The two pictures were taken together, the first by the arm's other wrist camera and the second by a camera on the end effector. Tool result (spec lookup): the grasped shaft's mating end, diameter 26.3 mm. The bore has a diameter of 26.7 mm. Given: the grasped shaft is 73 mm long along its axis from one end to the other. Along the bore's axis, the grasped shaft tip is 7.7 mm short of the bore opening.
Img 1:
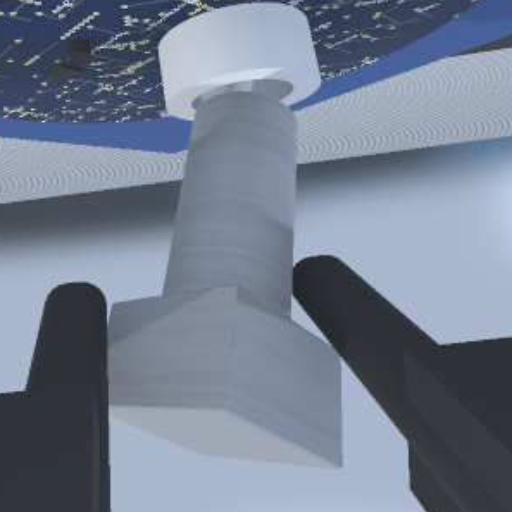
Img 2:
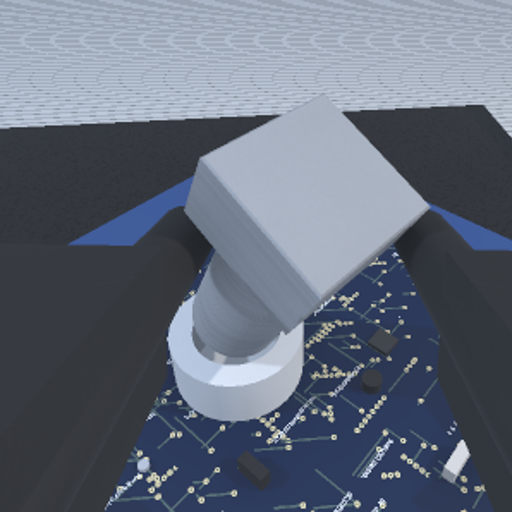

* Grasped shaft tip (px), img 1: [244, 124]
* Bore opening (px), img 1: [241, 97]
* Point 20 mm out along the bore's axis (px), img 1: [255, 171]
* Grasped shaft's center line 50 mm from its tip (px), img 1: [224, 312]
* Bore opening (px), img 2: [236, 328]
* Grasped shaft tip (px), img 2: [237, 312]
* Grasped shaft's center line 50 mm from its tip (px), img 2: [287, 237]
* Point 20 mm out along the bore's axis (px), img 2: [232, 280]
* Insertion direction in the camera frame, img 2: [-0.03, 0.81, 0.59]
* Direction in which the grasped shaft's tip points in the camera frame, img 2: [-0.34, 0.51, 0.79]
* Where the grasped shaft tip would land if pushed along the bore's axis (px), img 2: [239, 329]
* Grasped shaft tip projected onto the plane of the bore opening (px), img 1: [239, 97]

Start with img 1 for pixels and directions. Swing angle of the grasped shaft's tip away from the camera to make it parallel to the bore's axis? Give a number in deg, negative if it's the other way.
-25

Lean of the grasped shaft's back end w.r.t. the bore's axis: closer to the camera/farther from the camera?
Closer

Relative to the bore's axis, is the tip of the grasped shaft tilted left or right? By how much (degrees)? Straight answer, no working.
Right, 12°

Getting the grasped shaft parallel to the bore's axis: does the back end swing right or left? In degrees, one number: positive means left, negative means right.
-12

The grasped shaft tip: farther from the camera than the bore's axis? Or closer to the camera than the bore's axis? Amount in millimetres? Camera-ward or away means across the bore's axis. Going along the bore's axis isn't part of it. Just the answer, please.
Closer, 0.8 mm

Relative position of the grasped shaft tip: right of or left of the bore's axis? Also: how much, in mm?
Left, 0.6 mm
